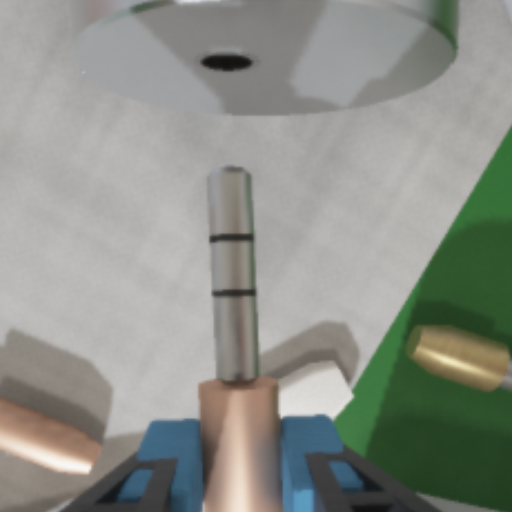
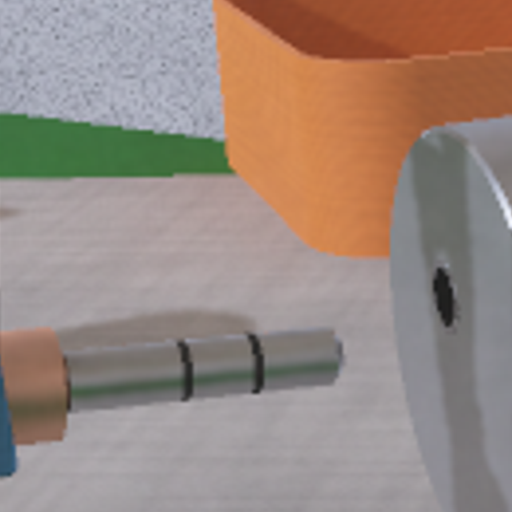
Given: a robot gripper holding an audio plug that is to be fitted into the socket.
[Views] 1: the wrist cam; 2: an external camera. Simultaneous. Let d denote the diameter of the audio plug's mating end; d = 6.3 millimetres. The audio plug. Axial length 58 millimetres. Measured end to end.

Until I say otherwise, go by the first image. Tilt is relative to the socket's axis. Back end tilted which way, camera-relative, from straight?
Toward the camera.
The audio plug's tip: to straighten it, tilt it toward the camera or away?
Toward, by 4.3°.
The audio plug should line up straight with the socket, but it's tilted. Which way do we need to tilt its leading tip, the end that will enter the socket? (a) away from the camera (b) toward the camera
b
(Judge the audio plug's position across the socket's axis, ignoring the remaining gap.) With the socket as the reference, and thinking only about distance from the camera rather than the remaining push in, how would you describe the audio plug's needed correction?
Closer to the camera
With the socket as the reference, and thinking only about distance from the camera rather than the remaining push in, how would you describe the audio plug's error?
Further from the camera than the target
